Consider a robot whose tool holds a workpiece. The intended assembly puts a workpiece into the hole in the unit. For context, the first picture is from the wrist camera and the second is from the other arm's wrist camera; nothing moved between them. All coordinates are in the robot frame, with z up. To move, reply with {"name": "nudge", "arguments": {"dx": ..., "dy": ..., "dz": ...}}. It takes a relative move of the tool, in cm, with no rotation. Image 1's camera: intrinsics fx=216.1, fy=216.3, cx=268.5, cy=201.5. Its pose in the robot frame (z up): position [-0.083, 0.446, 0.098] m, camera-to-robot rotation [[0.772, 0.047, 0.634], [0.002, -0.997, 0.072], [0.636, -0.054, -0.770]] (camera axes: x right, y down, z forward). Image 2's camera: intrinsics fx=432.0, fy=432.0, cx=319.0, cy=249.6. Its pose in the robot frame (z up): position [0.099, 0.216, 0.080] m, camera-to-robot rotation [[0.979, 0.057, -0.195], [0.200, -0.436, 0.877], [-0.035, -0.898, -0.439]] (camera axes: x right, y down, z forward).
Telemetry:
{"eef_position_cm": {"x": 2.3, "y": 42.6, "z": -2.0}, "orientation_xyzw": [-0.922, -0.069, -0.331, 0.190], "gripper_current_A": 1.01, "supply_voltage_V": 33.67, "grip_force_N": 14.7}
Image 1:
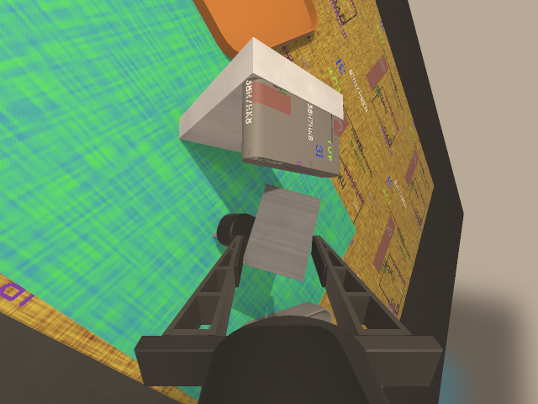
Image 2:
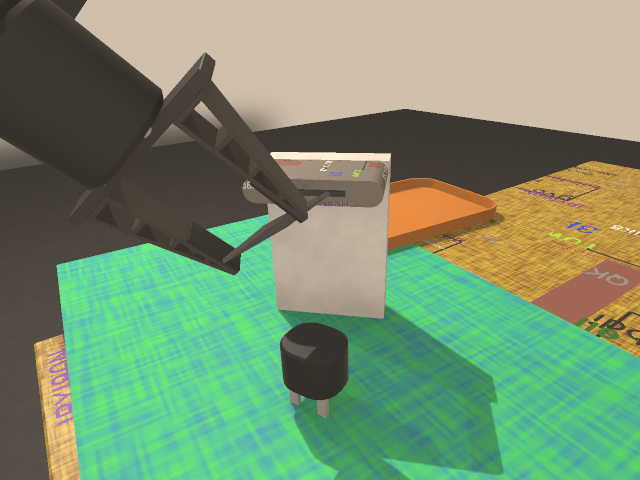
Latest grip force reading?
14.7 N
